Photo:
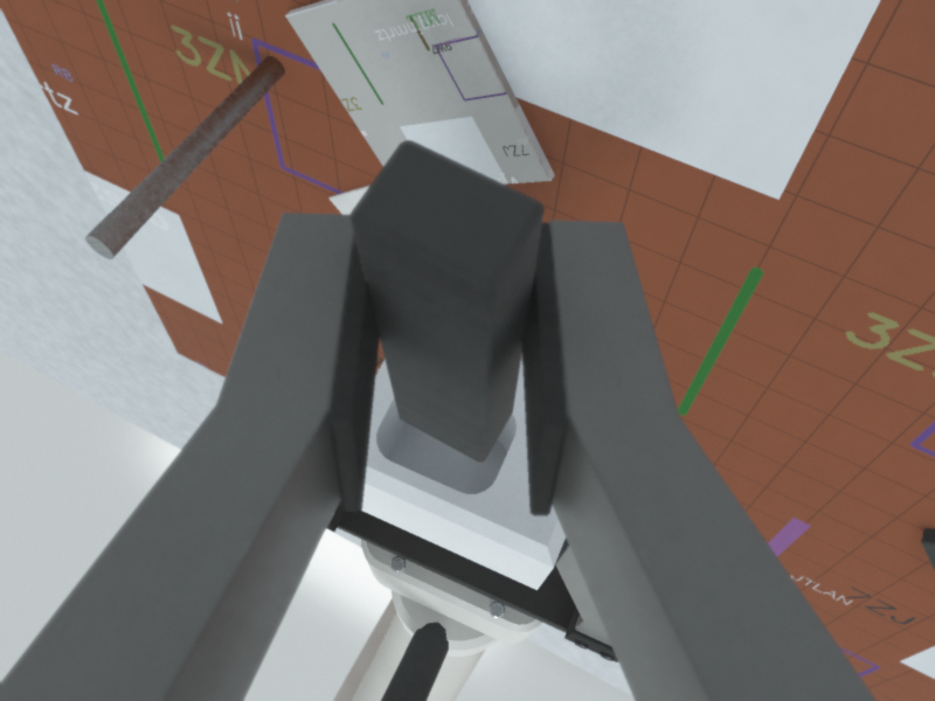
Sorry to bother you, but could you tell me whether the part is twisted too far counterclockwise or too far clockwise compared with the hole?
Clockwise

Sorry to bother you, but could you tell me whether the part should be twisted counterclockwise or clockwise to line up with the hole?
Counterclockwise

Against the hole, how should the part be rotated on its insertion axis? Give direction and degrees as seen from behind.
Anticlockwise 5.6°

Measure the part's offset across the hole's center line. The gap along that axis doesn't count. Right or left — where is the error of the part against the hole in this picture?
Right

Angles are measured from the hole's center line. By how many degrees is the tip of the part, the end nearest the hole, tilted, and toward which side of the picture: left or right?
1.6° to the right

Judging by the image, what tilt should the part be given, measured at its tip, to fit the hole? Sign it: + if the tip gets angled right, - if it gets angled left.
-1.6°

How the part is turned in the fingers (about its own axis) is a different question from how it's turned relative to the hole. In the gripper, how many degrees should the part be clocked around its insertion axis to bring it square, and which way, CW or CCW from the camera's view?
28.6° CCW

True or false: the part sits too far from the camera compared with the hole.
False

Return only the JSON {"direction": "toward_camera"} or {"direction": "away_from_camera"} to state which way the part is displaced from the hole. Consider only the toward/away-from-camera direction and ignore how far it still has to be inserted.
{"direction": "toward_camera"}
